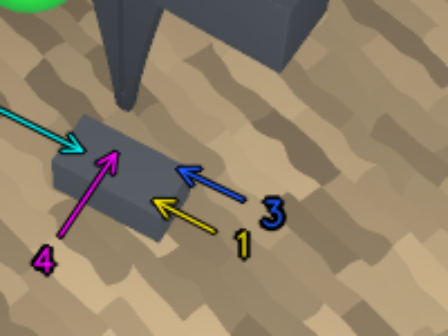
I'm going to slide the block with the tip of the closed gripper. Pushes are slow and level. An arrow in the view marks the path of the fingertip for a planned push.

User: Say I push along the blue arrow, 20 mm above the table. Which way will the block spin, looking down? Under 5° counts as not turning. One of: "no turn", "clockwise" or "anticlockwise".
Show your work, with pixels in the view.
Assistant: The push goes from (243, 199) to (179, 169).
In the view, it goes mostly left.
The center of mass is at (121, 178). Projected to the push's height, it's at (121, 169).
The push's line passes above the center of mass.
Pushing left, above the center of mass, turns it counterclockwise.
Answer: anticlockwise
